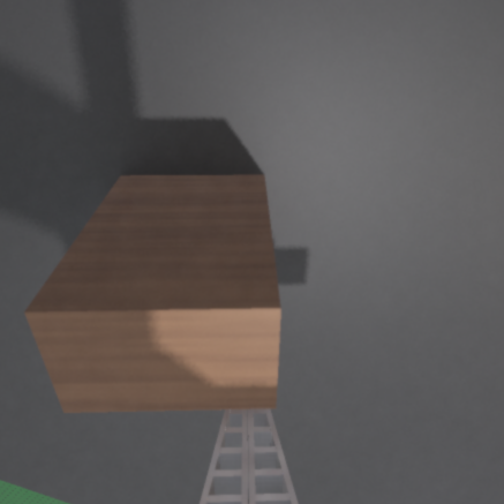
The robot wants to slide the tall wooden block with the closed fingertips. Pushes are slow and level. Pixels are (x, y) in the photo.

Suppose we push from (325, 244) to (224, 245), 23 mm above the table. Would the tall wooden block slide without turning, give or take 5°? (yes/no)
yes
